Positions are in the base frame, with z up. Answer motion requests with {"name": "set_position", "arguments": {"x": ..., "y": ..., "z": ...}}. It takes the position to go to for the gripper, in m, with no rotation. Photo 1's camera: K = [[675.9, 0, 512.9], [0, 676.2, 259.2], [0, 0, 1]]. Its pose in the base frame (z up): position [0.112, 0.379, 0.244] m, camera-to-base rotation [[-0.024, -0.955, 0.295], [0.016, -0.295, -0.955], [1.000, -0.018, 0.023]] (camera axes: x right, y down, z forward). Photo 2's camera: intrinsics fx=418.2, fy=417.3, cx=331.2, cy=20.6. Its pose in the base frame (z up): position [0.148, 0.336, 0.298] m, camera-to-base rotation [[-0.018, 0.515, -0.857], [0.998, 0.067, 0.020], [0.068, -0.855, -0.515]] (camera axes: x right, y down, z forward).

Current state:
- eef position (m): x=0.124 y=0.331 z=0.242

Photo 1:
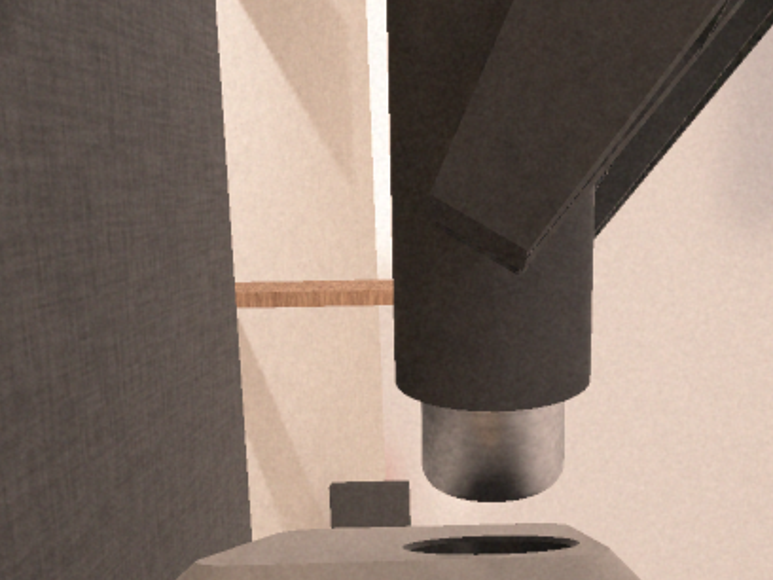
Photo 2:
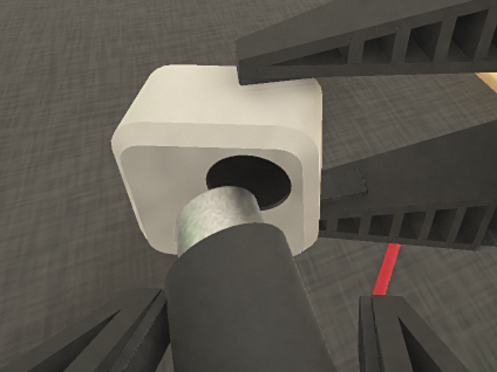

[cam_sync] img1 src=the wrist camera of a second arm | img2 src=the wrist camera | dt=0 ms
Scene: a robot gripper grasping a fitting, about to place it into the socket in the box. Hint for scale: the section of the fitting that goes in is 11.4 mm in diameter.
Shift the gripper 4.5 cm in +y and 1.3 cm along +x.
{"name": "set_position", "arguments": {"x": 0.137, "y": 0.376, "z": 0.242}}
